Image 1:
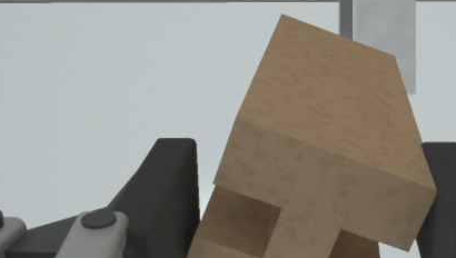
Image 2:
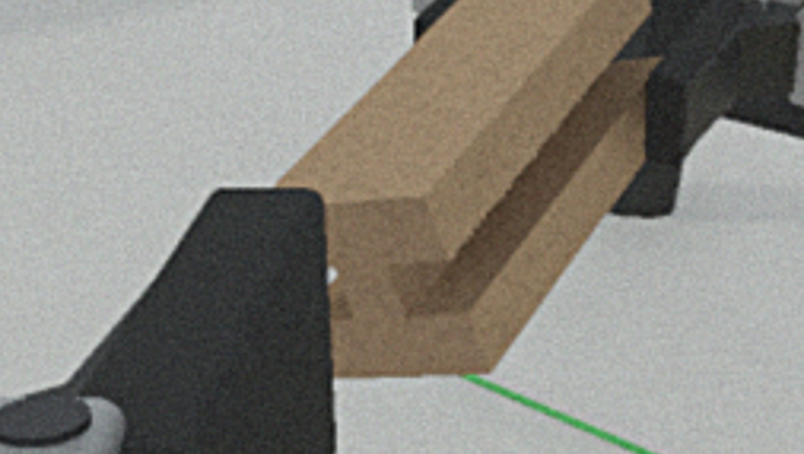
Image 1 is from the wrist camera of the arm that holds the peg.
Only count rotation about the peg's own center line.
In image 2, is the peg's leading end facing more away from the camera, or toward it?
toward
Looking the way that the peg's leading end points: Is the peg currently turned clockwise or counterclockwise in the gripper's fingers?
clockwise
